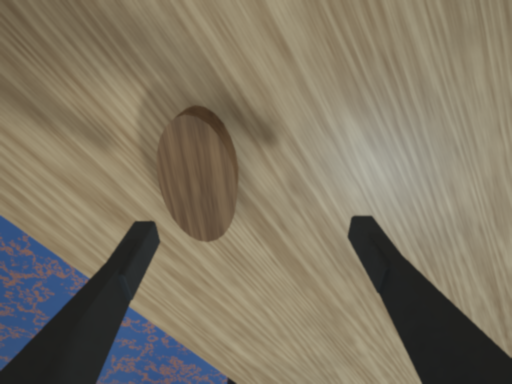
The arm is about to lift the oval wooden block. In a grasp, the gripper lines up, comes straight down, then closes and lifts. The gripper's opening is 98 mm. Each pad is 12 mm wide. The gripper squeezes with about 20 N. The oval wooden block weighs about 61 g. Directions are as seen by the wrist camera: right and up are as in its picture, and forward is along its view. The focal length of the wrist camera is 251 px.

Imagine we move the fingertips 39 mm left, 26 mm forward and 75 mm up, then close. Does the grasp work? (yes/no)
no
